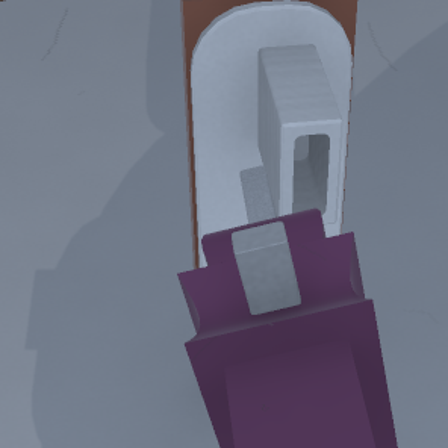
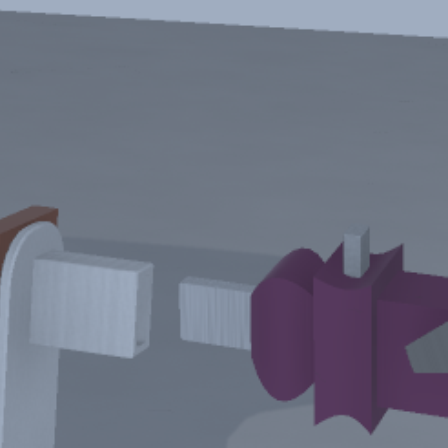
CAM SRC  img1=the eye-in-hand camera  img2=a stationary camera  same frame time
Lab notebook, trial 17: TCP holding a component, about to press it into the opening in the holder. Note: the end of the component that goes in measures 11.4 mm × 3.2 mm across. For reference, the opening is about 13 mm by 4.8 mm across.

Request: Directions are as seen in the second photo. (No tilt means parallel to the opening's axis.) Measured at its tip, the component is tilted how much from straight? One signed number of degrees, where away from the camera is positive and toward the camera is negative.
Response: +2°
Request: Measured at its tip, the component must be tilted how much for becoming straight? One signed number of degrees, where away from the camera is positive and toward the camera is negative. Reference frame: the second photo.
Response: -2°
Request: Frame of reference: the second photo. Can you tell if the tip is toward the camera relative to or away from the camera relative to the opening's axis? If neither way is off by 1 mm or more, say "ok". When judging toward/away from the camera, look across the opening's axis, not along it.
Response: toward
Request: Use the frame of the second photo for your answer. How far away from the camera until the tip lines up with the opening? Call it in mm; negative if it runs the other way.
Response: 9.3
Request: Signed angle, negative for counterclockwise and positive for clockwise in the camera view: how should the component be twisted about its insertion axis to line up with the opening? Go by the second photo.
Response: 12°
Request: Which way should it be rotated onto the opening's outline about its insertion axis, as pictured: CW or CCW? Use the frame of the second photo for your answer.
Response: CW
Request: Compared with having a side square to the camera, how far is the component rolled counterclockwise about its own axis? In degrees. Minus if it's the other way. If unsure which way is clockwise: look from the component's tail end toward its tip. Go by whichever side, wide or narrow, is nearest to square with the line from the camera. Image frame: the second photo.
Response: 28
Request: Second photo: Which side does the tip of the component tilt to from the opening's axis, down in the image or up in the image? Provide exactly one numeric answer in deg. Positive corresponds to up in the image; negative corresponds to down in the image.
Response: 0
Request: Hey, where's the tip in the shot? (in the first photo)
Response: [260, 204]
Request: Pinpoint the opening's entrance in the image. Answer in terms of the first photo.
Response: [310, 177]
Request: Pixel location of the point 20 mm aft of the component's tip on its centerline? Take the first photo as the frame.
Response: [280, 306]
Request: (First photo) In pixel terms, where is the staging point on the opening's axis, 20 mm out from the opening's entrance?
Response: [339, 268]
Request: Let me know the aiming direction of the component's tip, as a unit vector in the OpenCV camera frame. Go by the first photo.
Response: [-0.11, -0.73, 0.68]
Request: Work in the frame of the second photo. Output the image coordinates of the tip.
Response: [183, 307]
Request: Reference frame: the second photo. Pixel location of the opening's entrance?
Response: [143, 310]
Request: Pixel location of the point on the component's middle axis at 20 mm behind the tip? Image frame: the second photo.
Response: [287, 323]
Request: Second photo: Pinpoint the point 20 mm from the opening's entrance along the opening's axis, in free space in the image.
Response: [244, 324]
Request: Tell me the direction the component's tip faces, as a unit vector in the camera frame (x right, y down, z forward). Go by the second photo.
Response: [-0.96, -0.09, 0.25]
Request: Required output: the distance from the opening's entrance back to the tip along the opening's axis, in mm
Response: 11.0 mm
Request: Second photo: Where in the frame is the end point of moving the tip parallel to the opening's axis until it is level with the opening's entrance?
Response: [126, 299]
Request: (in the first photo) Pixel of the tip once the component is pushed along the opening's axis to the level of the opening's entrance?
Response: [248, 155]
